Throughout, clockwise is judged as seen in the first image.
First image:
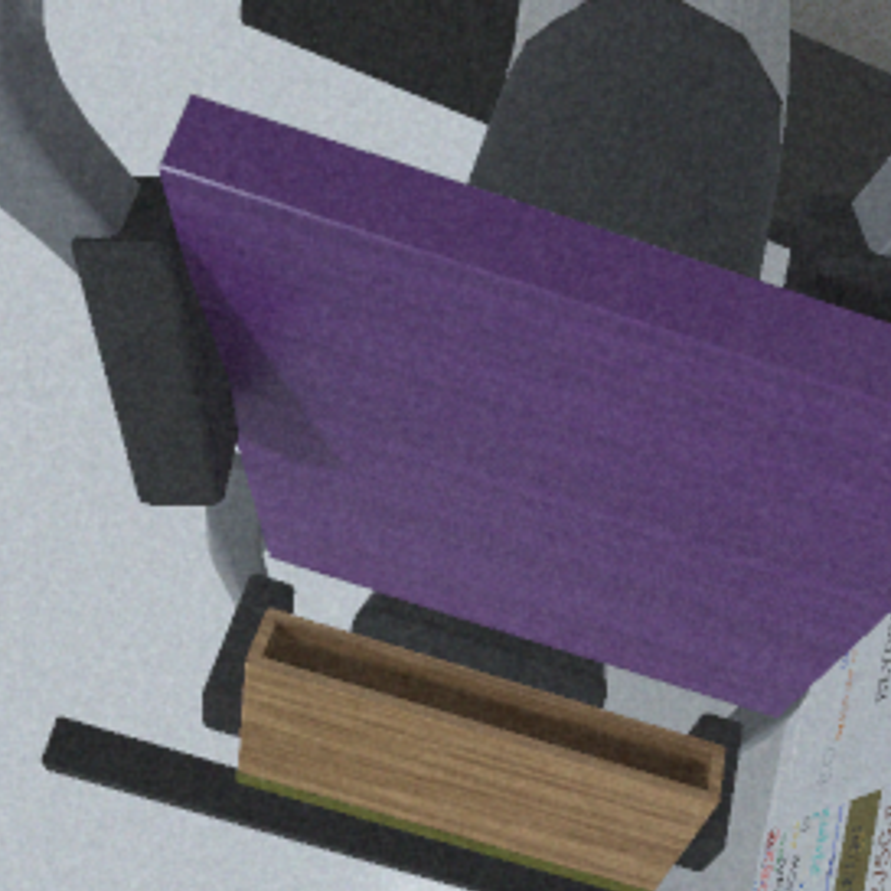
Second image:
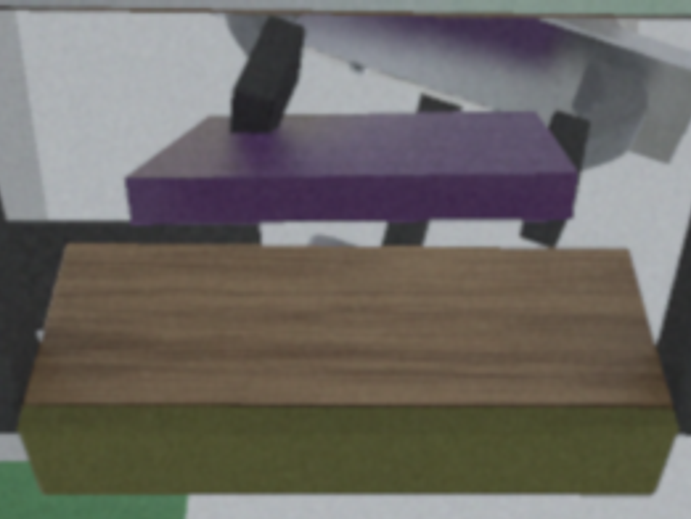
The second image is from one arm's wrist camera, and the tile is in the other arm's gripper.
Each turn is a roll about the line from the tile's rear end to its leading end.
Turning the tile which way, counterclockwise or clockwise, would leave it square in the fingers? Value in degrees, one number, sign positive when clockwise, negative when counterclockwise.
-17
